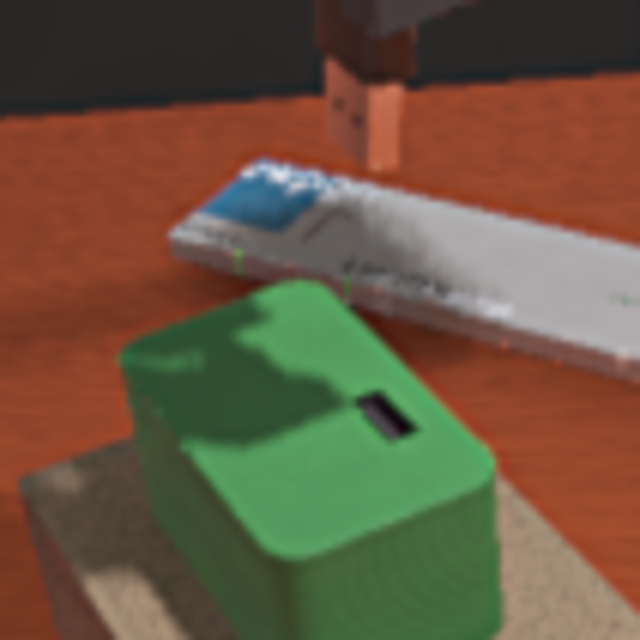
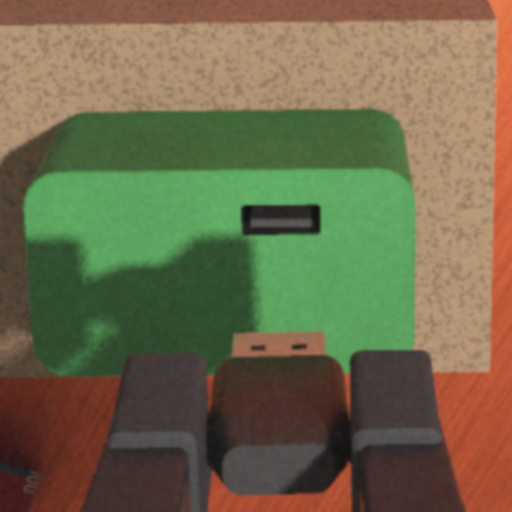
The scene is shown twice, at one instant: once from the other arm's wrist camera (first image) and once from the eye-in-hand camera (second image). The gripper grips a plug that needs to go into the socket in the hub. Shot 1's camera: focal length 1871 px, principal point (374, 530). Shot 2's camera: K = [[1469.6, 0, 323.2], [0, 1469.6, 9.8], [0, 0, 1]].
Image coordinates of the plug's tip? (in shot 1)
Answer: (361, 149)

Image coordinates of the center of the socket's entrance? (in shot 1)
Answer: (384, 415)

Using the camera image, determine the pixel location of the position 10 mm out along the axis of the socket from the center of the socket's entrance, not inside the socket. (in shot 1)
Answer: (378, 358)

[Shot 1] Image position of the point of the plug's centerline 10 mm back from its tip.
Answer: (363, 77)

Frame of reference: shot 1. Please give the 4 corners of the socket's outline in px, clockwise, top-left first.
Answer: (348, 400), (380, 388), (421, 431), (389, 443)

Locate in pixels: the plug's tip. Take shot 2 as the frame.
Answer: (279, 348)

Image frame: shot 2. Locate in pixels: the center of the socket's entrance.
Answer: (280, 219)

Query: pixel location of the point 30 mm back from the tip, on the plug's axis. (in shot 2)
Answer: (278, 446)

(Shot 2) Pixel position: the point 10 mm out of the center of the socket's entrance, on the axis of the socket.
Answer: (279, 245)

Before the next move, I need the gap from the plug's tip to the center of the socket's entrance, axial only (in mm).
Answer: 43 mm

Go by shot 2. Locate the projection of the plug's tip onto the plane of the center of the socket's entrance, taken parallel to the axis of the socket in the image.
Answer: (286, 218)

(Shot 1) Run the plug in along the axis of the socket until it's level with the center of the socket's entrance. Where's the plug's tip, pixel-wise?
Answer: (389, 417)

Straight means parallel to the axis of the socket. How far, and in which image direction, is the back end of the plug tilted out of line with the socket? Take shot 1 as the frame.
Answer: 7° to the right

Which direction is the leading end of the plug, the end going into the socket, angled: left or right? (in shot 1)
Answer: left

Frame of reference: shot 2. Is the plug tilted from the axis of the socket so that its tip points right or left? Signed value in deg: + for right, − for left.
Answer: -1
